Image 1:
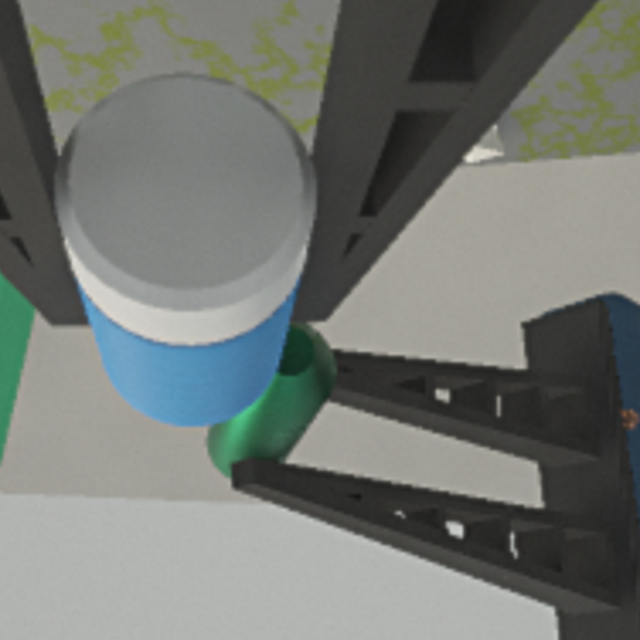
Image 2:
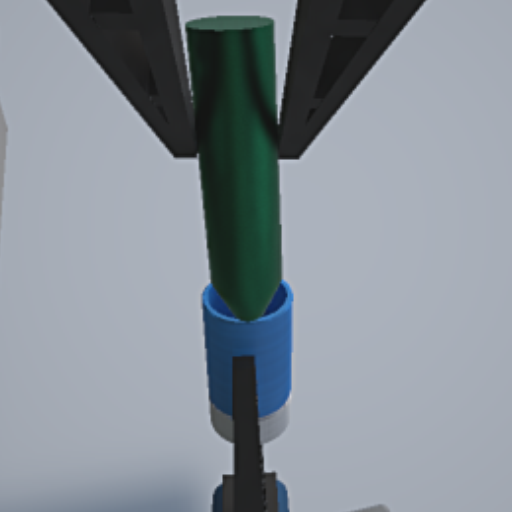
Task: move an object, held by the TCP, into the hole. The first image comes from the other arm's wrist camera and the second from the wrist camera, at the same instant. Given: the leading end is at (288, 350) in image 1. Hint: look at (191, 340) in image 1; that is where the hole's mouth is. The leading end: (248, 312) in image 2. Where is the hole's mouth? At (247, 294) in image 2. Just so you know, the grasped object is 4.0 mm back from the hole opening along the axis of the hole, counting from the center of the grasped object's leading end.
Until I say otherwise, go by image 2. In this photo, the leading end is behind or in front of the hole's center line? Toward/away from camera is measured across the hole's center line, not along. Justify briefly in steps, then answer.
Image 2: leading end at (248, 312), hole at (247, 294)
Image 1: leading end at (288, 350), hole at (191, 340)
Let g be the gap along the axis, d the offset away from image 2's camera, and s the offset to the right in image 2
s ≈ 0.2 mm
In image 2 it looks -3.9 mm out along the axis: 0.81 g + 0.59 d = -3.9
In image 1 it looks 12.0 mm across the axis (right is positive): -1.0 d = 12.0
Solving: g = 3.9 mm, d = -12.0 mm
Answer: In front

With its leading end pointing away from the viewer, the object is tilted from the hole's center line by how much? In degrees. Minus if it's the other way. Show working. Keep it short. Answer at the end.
If it were straight, the object would be seen about 52° from end-on
It's seen about 54° from end-on
Its back end leans 54 - 52 = 2° away from the viewer, so its leading end points toward the viewer
Answer: -2

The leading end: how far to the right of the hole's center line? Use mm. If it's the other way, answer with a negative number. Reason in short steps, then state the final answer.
Leading end at (248, 312), hole at (247, 294)
Gap along the axis ≈ 4.0 mm
Pushed straight in, it lands at (249, 326)
Its miss has a component of 1.0 px to the right
Scale that way ≈ 4.4 px/mm
Offset = 1.0 / 4.4 = 0.2 mm
Answer: 0.2

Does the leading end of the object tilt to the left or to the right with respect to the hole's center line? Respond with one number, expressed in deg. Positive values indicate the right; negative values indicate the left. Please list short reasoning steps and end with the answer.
Leading end at (248, 312)
50 mm back along its center line: (233, 81)
If it were straight, that would be at (242, 84)
The difference has a component of 9.2 px to the left
At about 5.71 px/mm, that's 9.2 / 5.71 = 1.6 mm
Its back end leans asin(1.6 / 50) = 2° that way, so its leading end points to the right
Answer: 2
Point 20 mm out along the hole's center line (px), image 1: (192, 386)
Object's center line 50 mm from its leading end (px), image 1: (253, 431)
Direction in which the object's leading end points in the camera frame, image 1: [0.14, -0.21, -0.97]
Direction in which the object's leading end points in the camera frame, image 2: [0.02, 0.89, 0.46]
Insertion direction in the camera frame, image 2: [-0.01, 0.87, 0.50]
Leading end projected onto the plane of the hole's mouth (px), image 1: (291, 340)

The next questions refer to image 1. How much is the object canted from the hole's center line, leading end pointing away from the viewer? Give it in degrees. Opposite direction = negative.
-1
